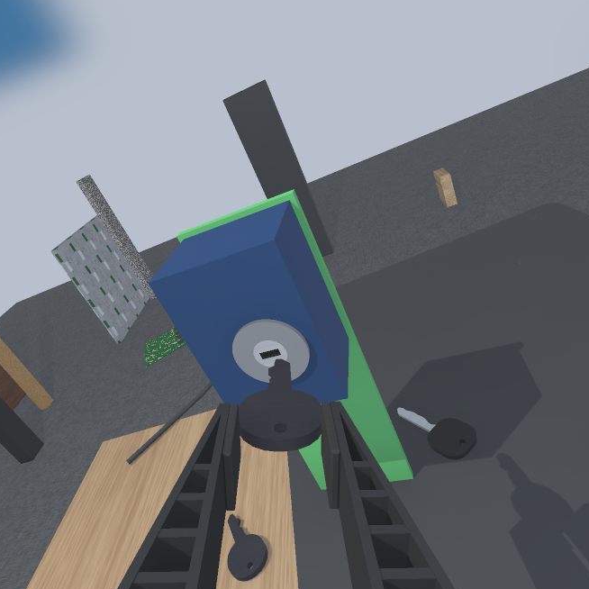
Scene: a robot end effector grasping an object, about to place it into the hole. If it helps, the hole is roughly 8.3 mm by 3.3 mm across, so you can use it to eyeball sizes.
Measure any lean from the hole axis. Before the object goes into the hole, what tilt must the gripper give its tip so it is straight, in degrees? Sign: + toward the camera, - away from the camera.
+15°
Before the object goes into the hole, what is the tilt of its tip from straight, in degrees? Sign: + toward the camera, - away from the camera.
-15°
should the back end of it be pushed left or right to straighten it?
left
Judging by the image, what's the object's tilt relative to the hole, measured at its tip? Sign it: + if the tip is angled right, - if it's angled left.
-6°
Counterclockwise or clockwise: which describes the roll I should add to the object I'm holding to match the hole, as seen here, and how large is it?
Counterclockwise, 22°.
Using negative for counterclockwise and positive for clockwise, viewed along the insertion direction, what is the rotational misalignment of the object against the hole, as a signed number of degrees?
+22°
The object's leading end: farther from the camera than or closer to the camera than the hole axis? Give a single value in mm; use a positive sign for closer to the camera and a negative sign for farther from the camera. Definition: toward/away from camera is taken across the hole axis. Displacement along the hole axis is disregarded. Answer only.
8.9
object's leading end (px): [279, 362]
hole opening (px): [270, 354]
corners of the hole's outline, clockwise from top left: [259, 353], [278, 348], [281, 354], [262, 359]
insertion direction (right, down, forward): [0.16, -0.50, 0.85]
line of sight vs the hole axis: 41 deg
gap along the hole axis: 13.4 mm
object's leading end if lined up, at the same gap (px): [264, 377]
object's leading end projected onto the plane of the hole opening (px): [284, 339]
